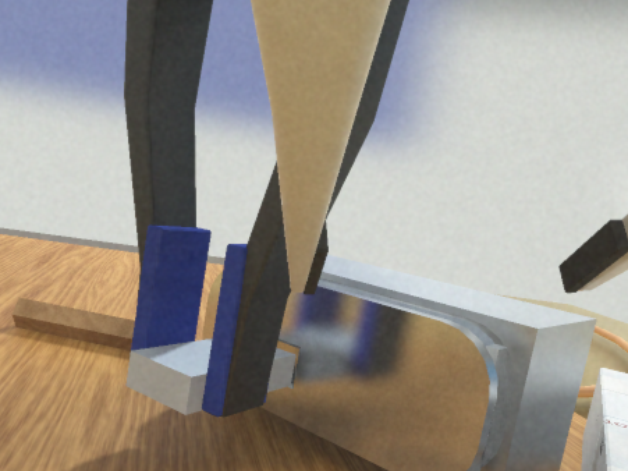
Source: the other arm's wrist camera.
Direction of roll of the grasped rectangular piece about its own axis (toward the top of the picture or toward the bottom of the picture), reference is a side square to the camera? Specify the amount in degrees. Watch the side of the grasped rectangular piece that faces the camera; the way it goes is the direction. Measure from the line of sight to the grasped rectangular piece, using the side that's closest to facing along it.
down, 27 degrees
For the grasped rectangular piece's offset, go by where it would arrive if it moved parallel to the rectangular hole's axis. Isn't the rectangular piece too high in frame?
No
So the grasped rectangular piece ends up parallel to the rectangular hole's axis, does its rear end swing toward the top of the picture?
yes
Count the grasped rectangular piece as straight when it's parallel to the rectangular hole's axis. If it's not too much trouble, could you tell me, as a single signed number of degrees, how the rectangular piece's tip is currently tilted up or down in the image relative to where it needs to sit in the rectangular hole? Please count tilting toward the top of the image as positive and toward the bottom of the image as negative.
+2°
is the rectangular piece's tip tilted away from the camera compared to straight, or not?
yes
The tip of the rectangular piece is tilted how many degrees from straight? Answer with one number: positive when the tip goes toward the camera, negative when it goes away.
-6°
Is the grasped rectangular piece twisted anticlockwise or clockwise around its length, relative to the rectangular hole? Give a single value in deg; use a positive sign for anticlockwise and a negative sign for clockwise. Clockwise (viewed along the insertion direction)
0
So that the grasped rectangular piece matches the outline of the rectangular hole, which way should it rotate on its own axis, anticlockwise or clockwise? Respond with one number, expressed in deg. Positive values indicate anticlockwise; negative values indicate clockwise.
0
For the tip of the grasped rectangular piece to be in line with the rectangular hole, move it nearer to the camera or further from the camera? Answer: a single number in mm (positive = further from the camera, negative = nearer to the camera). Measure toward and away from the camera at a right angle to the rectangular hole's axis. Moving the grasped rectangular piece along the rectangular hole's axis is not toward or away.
+2.4
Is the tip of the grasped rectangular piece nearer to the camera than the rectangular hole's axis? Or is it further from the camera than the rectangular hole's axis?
nearer
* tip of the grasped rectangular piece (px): (264, 359)
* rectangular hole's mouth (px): (265, 355)
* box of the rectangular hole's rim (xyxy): [237, 328, 297, 384]
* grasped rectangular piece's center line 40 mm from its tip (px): (169, 379)
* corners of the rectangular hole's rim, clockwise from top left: (242, 328), (297, 349), (291, 384), (237, 361)
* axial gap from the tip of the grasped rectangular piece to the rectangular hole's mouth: 3.7 mm
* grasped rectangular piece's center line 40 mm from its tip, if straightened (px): (158, 374)
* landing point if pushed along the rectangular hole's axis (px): (272, 358)
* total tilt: 6 degrees
